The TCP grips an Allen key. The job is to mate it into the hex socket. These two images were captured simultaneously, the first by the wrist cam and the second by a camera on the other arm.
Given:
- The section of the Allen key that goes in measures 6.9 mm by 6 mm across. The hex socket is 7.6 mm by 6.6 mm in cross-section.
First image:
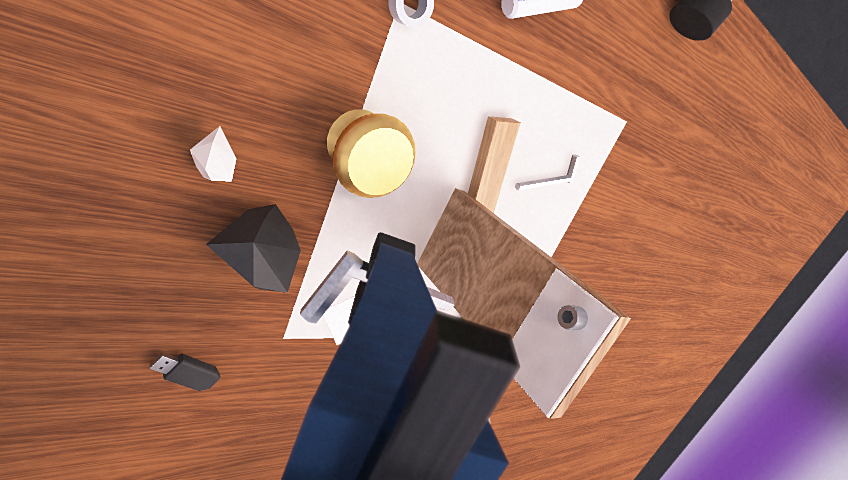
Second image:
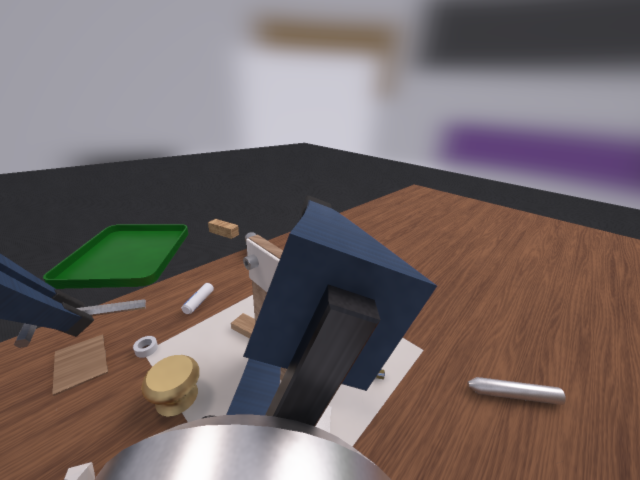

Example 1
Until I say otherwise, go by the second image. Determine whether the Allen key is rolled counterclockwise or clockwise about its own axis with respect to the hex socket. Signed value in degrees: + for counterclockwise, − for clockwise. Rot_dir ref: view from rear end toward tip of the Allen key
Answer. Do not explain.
-2.4
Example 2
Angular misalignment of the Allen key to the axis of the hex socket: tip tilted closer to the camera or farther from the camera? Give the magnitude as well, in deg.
closer, 7.1°
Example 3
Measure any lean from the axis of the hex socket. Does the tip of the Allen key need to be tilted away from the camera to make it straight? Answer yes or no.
yes
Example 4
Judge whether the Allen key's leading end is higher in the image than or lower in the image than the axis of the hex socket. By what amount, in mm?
lower, 1 mm
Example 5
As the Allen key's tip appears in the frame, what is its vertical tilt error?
Tip tilted down
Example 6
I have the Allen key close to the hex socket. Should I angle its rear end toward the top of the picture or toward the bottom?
Bottom
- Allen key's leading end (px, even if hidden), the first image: [448, 303]
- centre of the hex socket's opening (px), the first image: [567, 316]
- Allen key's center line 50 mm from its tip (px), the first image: [370, 274]
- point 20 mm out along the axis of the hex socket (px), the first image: [544, 314]
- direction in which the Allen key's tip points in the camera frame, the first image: [0.55, 0.30, 0.78]
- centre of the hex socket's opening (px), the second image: [246, 263]
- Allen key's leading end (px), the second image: [145, 303]
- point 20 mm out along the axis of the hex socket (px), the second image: [226, 271]
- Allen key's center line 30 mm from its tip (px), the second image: [94, 310]
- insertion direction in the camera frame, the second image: [0.72, -0.29, 0.63]
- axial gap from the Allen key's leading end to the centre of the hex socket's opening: 86 mm
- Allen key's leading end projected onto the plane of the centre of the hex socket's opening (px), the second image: [246, 264]
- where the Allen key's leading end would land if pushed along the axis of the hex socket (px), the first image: [566, 316]
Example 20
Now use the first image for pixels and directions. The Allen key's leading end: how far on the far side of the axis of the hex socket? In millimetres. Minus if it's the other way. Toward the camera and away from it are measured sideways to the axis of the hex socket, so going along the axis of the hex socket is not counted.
1
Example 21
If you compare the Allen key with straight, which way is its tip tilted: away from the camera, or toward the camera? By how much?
Away from the camera, 15.7 degrees
